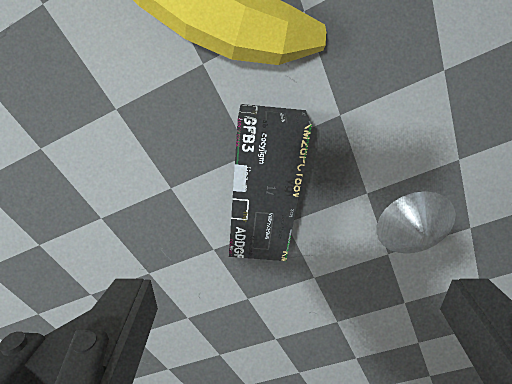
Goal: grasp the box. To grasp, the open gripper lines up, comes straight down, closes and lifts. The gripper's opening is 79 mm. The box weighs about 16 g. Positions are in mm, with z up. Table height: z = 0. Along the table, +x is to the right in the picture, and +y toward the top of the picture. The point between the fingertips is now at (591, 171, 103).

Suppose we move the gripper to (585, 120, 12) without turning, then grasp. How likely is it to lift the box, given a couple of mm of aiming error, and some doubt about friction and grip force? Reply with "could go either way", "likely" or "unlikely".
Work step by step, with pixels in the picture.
Open fingertips: (202, 234) and (334, 234)
Their height above the table: 12 mm
Way in: clear.
The fingers overlap it by 11 mm from their tips.
Width at the pads: 33 mm
Once gripped, the pads press on it head-on.
Weight: about 16 g
Center of mass: (264, 187), 33 mm horizontally from the middle of where it's gripped
The pads can hold that.
Answer: likely
